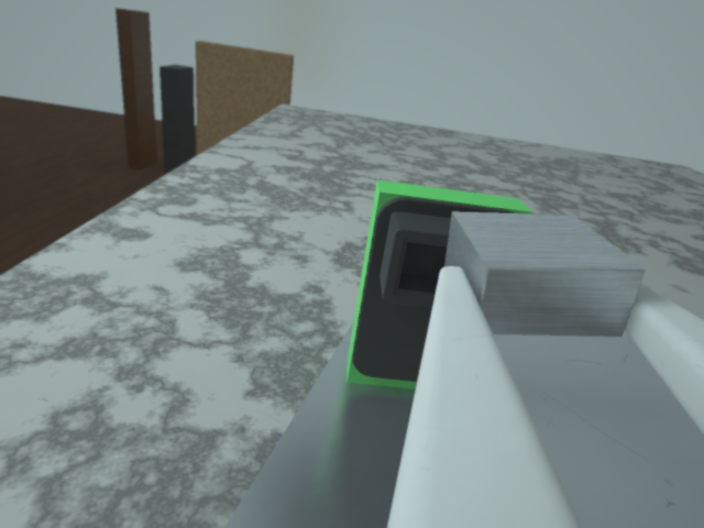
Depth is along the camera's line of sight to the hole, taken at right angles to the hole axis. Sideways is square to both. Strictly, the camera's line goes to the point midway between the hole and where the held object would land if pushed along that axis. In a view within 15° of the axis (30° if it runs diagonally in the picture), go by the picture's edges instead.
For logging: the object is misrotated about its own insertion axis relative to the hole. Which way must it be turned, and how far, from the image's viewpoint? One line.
clockwise 6 degrees

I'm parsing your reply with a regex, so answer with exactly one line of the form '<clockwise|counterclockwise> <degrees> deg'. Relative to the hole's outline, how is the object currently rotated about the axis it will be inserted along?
counterclockwise 6 deg

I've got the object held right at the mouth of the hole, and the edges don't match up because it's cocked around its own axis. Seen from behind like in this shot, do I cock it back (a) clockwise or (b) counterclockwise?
a

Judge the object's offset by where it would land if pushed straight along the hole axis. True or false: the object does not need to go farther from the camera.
False

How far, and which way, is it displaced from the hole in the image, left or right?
19.8 mm right

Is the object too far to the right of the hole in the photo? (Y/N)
Y

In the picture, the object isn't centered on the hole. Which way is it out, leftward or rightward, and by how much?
Rightward, 19.8 mm
